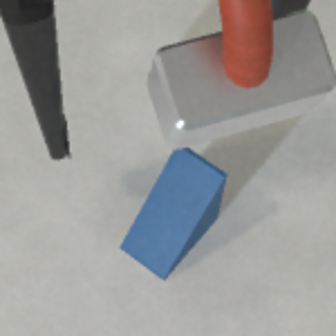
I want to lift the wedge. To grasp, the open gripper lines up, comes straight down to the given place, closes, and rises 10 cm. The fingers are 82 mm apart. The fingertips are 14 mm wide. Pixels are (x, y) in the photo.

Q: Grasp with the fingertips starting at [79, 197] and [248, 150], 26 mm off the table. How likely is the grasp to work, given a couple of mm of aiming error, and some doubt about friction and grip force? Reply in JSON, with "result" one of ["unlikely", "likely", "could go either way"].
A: {"result": "could go either way"}
